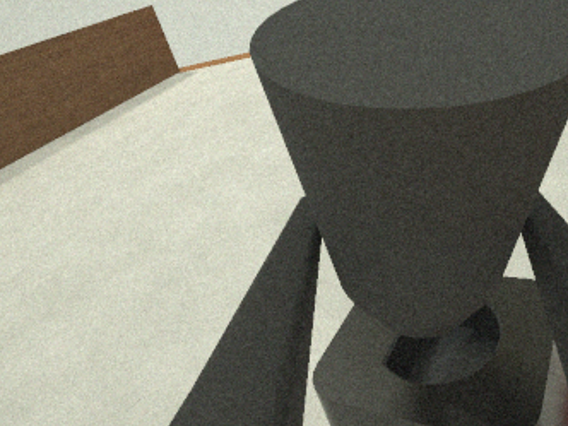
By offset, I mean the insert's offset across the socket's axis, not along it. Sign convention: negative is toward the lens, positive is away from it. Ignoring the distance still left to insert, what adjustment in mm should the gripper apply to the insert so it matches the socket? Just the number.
1
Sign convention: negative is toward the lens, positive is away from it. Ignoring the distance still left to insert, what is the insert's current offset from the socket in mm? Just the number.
-1
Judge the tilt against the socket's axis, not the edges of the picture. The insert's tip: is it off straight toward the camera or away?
Away, by 11.4°.
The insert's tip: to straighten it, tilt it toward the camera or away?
Toward, by 11.4°.
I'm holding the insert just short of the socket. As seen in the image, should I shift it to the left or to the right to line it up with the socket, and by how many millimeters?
To the right, 2 mm
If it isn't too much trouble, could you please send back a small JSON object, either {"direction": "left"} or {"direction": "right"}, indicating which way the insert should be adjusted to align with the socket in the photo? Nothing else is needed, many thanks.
{"direction": "right"}
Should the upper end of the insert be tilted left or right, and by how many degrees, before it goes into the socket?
Left, 10.8 degrees
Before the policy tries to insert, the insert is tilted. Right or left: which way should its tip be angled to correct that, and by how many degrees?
Right, 10.8 degrees
